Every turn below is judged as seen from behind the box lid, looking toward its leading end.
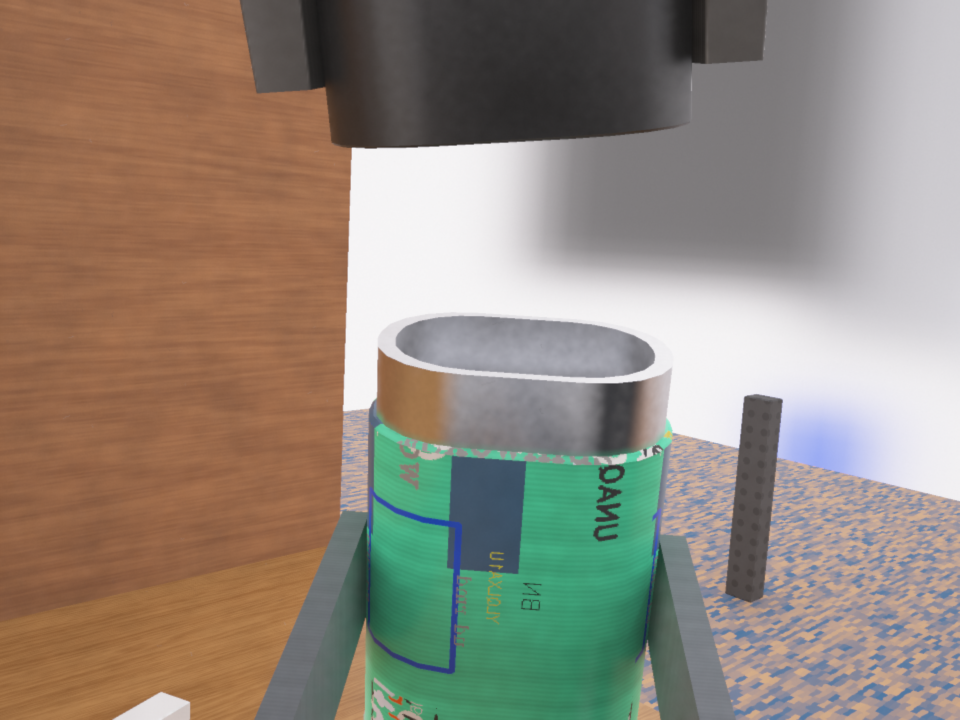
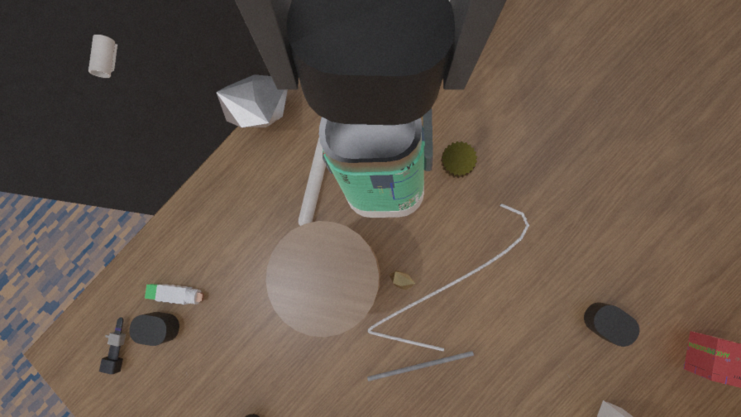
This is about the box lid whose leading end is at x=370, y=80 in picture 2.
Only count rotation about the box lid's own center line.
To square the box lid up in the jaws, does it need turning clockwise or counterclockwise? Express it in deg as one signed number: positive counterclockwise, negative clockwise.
1.6
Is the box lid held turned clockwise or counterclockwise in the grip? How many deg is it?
Clockwise, 1.6°
